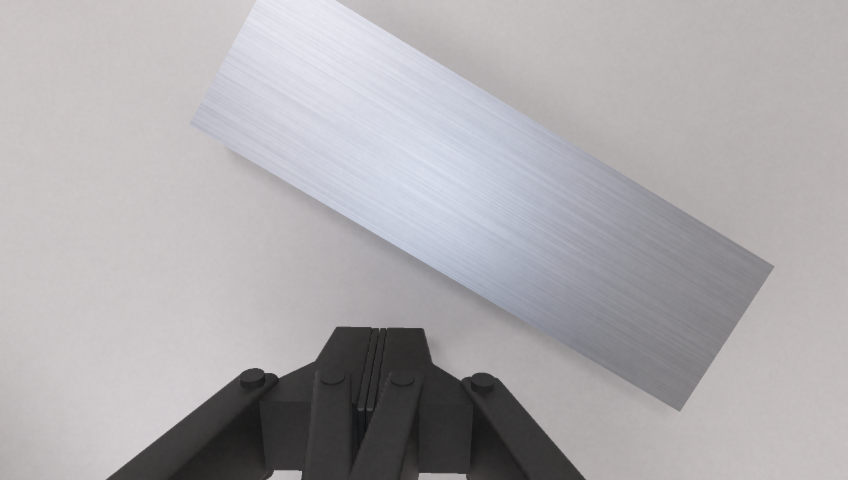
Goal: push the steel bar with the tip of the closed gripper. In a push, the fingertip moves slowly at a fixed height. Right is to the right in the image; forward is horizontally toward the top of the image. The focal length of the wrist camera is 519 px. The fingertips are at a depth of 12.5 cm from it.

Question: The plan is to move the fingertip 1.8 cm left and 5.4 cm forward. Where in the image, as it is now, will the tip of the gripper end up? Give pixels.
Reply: (301, 129)

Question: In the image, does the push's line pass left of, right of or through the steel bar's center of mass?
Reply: Left of it

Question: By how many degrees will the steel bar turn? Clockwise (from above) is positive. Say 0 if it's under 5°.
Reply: 18

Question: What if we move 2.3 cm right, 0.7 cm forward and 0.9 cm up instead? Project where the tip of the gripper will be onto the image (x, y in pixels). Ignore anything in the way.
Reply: (480, 336)
